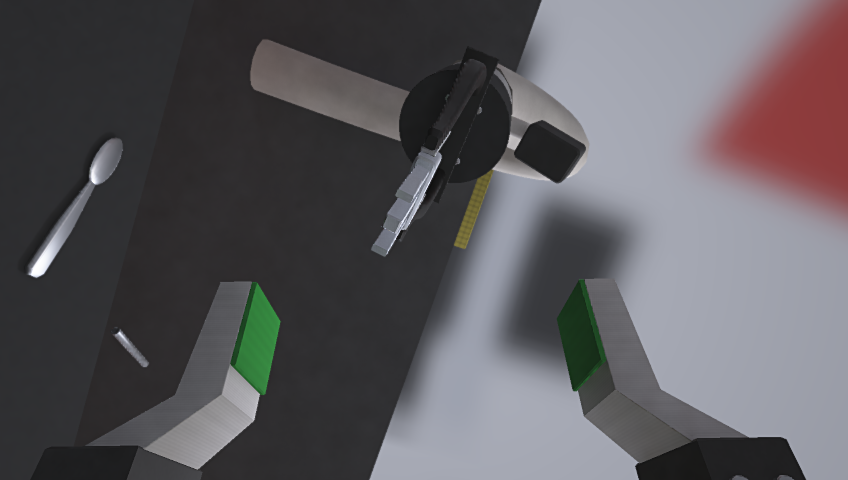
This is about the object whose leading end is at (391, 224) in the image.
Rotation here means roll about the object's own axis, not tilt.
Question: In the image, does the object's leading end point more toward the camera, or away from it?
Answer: toward

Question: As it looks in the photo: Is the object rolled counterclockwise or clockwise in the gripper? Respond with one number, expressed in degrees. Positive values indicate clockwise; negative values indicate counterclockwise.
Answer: 4
